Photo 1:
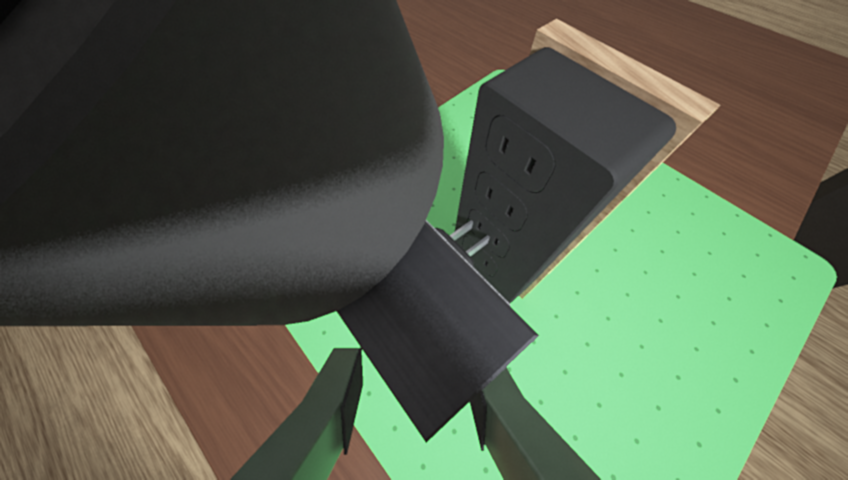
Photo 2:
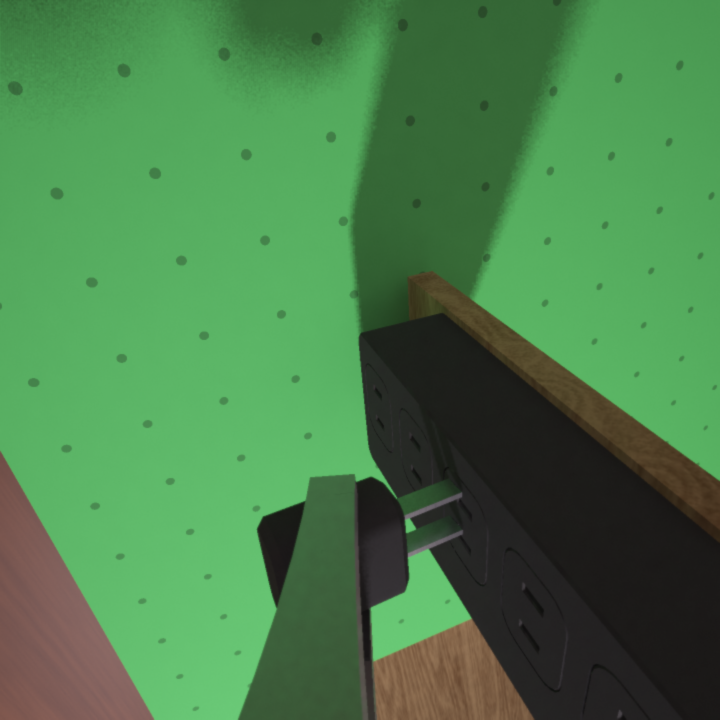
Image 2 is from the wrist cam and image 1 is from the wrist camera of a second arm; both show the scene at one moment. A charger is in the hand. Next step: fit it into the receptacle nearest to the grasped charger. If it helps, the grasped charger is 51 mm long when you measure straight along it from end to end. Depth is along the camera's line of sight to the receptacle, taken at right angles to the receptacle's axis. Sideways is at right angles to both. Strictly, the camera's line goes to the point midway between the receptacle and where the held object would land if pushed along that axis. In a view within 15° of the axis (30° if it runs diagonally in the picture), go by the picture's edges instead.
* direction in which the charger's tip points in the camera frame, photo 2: [0.90, -0.27, 0.33]
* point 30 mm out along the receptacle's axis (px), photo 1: (445,266)
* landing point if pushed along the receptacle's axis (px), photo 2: (458,505)
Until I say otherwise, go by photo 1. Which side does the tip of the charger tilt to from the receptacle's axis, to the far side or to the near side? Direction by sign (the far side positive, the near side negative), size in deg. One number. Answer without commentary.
4
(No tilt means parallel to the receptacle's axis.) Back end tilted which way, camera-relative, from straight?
Toward the camera.
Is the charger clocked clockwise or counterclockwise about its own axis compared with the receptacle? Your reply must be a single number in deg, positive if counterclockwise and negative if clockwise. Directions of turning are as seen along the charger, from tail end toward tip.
3
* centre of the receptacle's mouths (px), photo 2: (464,526)
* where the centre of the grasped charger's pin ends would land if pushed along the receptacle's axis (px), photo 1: (480,231)
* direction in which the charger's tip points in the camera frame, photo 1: [0.77, -0.53, 0.35]
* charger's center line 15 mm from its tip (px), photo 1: (460,245)
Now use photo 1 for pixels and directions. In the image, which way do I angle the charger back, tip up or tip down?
Tip up
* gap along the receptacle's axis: 0.4 mm
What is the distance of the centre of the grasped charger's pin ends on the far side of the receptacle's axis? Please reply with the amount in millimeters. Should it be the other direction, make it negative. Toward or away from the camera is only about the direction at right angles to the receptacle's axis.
4.3
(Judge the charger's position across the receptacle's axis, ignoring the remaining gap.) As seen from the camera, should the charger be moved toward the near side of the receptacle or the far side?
near
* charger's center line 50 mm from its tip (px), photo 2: (275,580)
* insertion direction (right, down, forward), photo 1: [0.77, -0.57, 0.29]
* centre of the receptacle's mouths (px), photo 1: (487,233)
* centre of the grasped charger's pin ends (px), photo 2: (456,505)
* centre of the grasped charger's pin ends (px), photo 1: (479,231)
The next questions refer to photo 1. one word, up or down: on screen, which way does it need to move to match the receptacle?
down
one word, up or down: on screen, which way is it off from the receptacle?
up
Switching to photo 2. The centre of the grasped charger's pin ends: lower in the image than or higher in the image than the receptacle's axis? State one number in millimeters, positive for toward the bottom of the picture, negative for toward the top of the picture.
-5.4
